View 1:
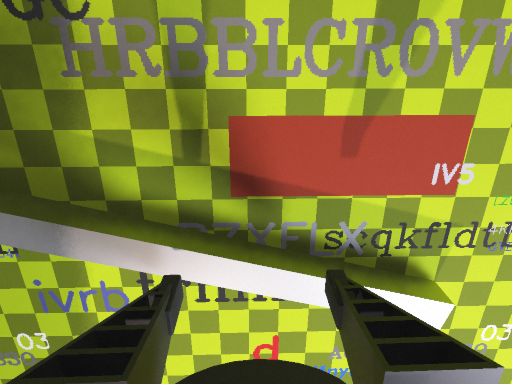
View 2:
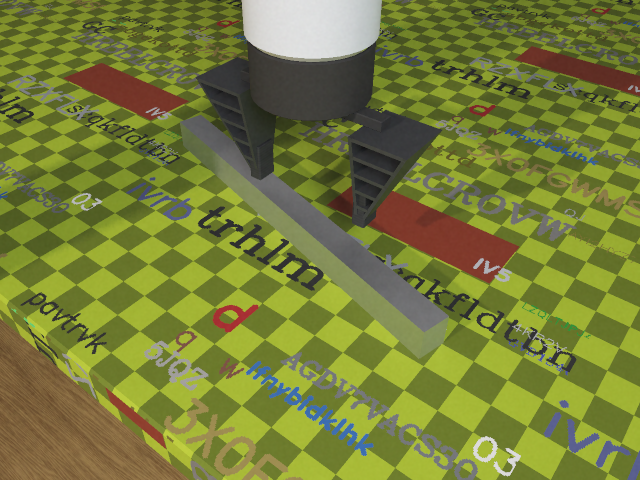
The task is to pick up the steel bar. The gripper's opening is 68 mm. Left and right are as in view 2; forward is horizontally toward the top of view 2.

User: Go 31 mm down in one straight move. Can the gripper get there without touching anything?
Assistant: No.
